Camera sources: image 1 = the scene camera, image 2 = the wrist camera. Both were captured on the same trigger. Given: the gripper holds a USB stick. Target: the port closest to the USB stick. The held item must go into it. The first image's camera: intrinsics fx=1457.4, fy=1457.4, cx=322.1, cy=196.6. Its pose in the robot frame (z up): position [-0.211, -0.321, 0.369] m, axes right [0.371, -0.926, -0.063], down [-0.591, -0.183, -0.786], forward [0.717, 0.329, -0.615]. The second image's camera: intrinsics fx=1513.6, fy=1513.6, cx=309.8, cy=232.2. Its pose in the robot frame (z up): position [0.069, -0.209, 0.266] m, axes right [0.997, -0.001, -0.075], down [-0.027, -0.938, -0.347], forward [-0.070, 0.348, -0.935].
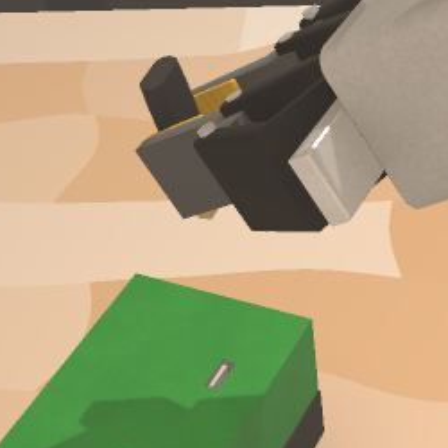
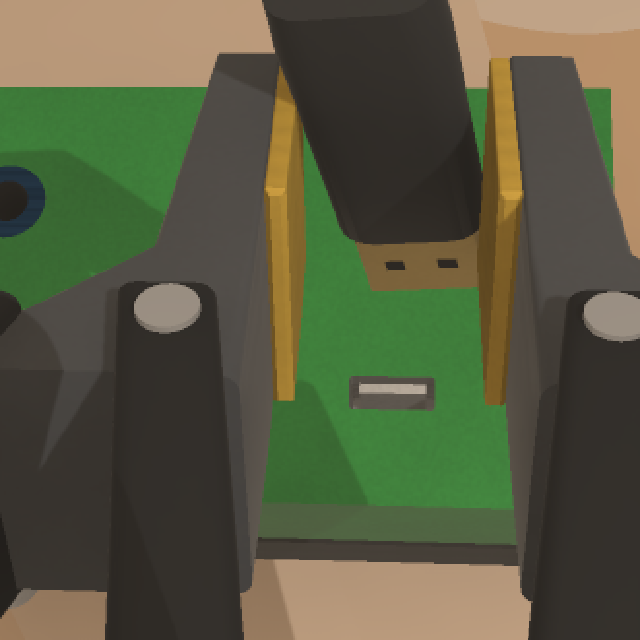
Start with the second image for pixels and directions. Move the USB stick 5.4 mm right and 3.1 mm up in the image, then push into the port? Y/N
No. That move goes the wrong way. Tilt the USB stick's top 7 degrees right and 9 degrees down in the image, pivoting on its tip. Move the USB stick 5.4 mm left and 3.1 mm up in the image. Then guide it straight in.
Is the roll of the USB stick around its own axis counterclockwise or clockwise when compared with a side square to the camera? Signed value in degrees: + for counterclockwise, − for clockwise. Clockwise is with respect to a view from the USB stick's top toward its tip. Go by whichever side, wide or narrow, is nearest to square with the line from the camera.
-15
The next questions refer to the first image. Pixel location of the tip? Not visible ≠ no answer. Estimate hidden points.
(214, 204)
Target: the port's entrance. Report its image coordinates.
(220, 374)
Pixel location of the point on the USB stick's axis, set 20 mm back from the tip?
(191, 151)
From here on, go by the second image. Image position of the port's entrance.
(392, 393)
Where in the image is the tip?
(429, 271)
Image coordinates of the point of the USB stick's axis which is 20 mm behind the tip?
(401, 170)
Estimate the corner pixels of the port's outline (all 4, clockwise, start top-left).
(349, 376), (435, 377), (435, 410), (348, 409)
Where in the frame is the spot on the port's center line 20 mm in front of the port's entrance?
(388, 355)
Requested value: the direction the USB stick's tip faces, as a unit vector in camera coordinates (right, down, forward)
[0.20, 0.49, 0.85]
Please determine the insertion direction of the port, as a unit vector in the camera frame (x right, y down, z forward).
[0.08, 0.35, 0.94]
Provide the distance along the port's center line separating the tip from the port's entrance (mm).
63.1
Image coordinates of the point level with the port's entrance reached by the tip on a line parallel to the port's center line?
(430, 413)
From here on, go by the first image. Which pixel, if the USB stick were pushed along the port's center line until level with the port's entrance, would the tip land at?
(236, 364)
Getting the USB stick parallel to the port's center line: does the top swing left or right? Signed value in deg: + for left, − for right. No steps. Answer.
-12
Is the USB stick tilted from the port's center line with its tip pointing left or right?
Right
